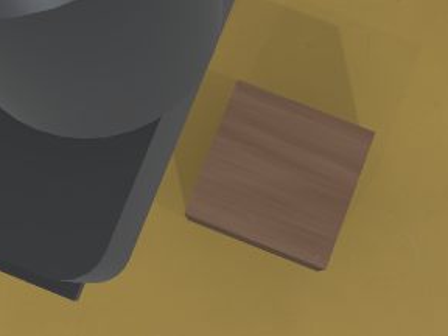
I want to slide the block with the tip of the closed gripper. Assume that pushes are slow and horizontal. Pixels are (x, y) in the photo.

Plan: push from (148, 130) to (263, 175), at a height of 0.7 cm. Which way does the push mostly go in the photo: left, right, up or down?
right

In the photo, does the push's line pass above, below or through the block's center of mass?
Through it

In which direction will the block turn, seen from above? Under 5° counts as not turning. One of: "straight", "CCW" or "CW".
straight
